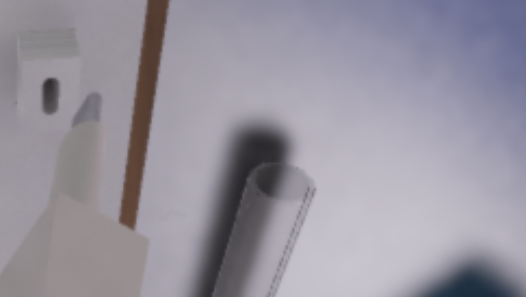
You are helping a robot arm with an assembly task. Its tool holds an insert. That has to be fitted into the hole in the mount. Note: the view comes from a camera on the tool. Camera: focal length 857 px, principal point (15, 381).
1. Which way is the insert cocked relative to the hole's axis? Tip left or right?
Right
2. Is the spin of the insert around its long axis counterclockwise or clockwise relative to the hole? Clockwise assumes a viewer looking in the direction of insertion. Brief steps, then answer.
Across its tip, its midline runs from (80, 105) to (94, 113)
Matched to the hole, that would run from (79, 108) to (95, 110)
So it's rolled about 27° clockwise
Final answer: Clockwise
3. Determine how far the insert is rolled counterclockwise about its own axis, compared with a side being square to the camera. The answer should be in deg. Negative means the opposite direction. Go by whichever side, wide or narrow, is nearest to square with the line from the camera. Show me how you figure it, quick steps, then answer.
Across its tip, its midline runs from (80, 105) to (94, 113)
Square to the camera, that would run from (79, 108) to (95, 110)
So it's rolled about 23° clockwise
Final answer: -23
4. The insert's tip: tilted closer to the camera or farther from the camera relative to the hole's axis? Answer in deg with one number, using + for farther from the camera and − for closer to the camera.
9
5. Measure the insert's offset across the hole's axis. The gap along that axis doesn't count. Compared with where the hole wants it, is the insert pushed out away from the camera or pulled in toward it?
Pulled in
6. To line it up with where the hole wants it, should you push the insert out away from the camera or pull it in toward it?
Push out
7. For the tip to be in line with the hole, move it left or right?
Left
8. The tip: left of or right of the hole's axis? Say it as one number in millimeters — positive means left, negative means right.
-3.8
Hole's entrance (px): (50, 96)
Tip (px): (87, 109)
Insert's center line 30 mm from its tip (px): (61, 285)
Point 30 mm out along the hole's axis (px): (89, 278)
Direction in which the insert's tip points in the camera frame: [0.13, -0.73, 0.67]
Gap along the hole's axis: 6.7 mm
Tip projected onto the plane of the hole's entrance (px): (78, 74)
